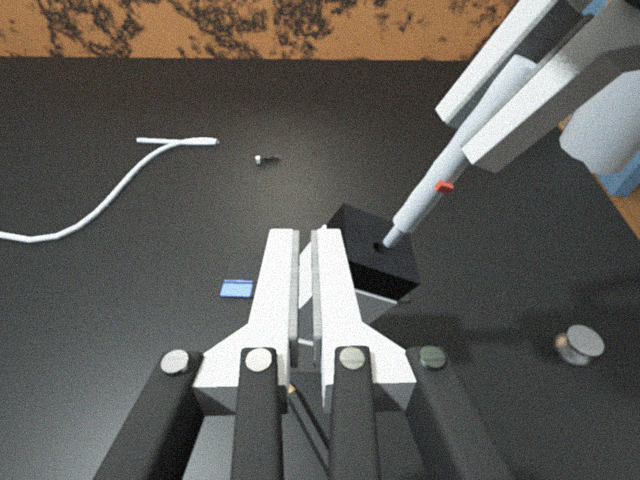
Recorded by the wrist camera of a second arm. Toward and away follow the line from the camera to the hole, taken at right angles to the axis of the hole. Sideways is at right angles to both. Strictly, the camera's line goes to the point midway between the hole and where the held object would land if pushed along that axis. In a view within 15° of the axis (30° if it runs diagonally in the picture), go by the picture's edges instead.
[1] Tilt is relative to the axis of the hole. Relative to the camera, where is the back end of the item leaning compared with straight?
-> Toward the camera
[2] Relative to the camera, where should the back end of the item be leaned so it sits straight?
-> Away from the camera
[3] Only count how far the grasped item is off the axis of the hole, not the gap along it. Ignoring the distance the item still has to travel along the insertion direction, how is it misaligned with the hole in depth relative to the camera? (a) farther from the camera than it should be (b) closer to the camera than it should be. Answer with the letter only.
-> a
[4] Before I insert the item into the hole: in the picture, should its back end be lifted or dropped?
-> Dropped
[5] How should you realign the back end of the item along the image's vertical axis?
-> Tilt it down
